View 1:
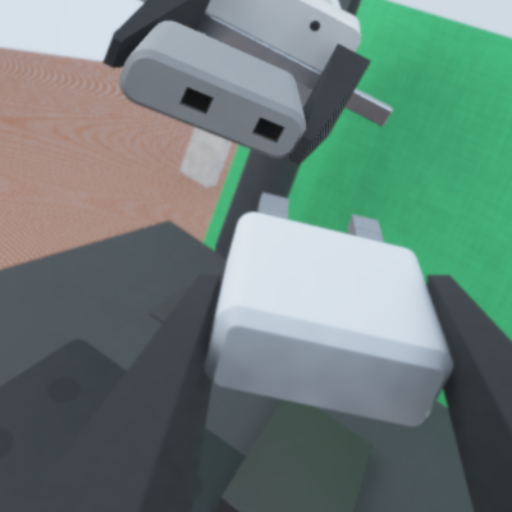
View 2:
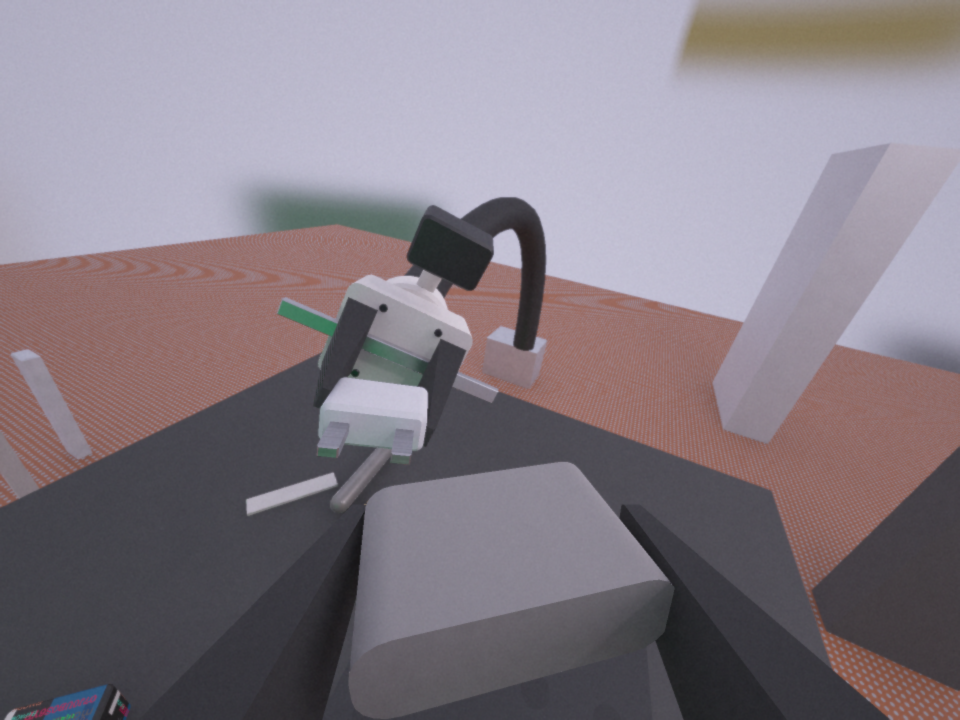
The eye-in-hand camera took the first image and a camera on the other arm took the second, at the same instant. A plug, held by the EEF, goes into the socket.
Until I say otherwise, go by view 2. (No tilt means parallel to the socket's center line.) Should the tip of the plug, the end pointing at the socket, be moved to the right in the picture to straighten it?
Yes

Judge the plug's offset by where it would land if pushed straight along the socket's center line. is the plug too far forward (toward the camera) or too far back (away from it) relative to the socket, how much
too far back, 3 mm

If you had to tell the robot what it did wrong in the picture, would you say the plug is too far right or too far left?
I'd say it's too far left.
